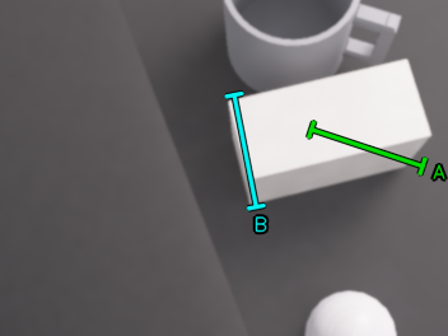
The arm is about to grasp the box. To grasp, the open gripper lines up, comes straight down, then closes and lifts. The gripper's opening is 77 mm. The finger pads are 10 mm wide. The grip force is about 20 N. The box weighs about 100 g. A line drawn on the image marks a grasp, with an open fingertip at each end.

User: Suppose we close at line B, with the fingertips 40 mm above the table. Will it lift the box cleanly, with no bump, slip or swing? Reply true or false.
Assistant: true
